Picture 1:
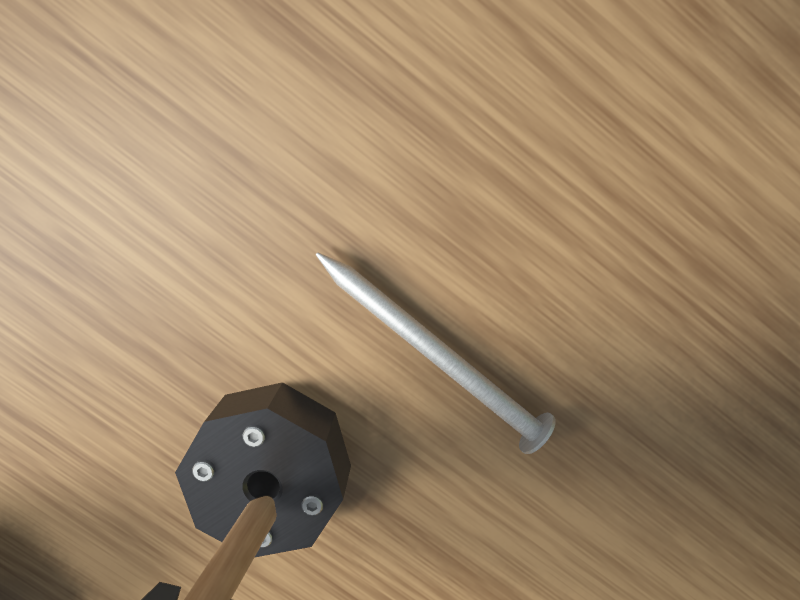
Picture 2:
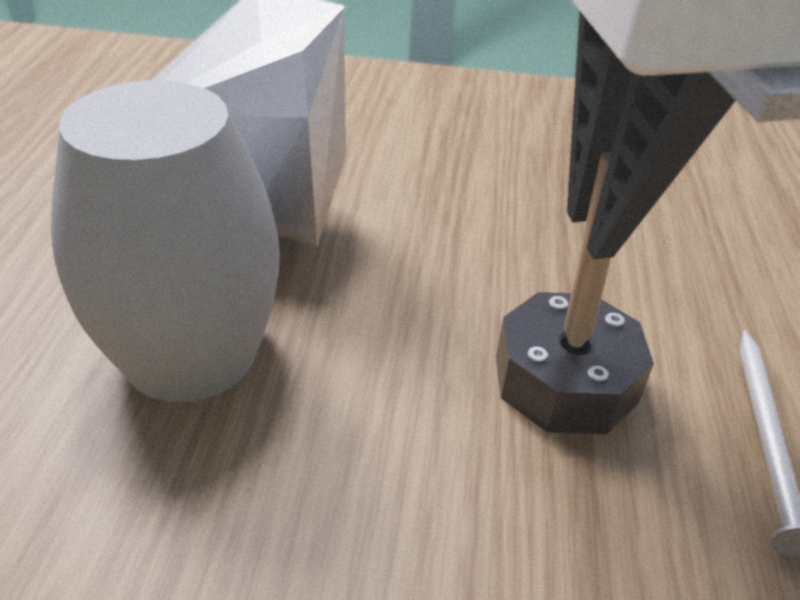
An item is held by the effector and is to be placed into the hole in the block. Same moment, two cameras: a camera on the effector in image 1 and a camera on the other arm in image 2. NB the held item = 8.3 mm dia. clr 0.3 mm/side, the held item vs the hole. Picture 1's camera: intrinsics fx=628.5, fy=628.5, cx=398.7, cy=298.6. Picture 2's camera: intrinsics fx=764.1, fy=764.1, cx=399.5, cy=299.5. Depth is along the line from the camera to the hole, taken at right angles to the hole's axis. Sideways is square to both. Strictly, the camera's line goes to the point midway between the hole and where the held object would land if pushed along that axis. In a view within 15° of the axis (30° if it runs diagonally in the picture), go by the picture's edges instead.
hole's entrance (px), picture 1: [262, 488]
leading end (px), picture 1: [267, 502]
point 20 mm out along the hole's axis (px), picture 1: [240, 534]
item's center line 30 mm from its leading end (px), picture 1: [222, 576]
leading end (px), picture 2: [575, 342]
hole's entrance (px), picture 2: [577, 342]
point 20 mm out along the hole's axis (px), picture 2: [591, 290]
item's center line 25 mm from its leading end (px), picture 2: [591, 271]
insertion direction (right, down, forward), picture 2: [-0.05, 0.75, 0.66]
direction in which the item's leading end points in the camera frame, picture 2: [-0.04, 0.80, 0.60]
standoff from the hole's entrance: 2.6 mm
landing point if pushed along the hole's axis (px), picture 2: [573, 348]
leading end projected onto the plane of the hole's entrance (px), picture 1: [269, 497]

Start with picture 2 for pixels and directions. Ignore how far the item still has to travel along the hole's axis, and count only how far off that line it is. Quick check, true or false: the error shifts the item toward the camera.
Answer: True

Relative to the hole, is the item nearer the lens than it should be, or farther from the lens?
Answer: Nearer

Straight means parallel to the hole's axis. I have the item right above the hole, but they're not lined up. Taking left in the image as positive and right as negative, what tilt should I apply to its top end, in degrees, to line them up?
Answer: -2°

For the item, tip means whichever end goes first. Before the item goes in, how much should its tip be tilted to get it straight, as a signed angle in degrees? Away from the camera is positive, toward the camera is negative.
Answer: +4°

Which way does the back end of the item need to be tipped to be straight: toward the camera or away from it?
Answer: The back end needs to be tipped toward the camera.

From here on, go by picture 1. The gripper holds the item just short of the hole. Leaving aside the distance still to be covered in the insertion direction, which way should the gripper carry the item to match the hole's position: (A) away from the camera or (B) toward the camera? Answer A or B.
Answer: B
